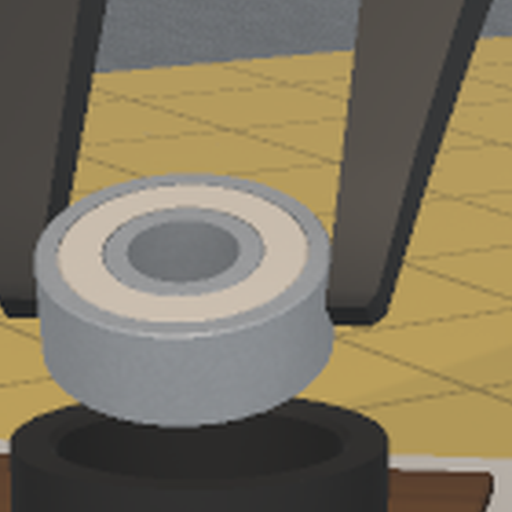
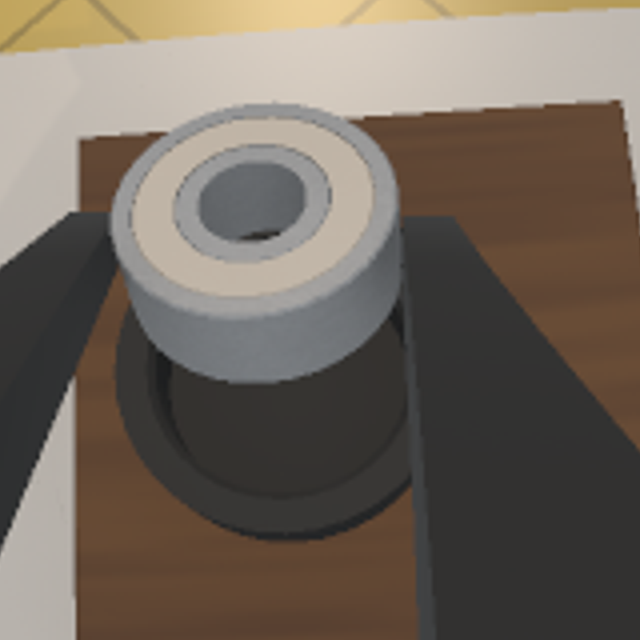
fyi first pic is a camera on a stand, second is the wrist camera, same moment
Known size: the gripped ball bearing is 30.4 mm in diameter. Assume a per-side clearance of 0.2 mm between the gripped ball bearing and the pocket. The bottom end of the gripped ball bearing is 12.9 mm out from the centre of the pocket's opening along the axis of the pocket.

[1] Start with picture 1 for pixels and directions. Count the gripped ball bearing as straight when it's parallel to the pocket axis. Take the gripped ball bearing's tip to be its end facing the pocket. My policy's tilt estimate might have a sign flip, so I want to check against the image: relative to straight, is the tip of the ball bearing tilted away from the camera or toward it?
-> The tip is tilted away from the camera.
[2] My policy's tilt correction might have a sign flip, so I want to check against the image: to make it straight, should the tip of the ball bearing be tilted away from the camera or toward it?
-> The tip should be tilted toward the camera.
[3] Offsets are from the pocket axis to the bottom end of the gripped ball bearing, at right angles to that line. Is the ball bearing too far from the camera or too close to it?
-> Too close to the camera, by 8 mm.
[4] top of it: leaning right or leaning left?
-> left
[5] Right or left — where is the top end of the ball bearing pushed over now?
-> It is pushed over to the left.
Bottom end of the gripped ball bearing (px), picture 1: (189, 340)
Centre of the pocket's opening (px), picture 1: (200, 438)
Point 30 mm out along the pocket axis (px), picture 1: (197, 166)
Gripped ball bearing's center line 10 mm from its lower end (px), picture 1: (184, 261)
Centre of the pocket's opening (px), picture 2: (281, 363)
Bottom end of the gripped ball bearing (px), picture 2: (265, 269)
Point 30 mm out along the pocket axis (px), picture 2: (253, 290)
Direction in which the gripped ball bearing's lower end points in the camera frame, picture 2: [0.12, 0.67, 0.73]
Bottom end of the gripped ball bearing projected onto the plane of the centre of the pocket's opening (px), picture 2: (276, 302)
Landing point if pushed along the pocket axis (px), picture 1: (190, 457)
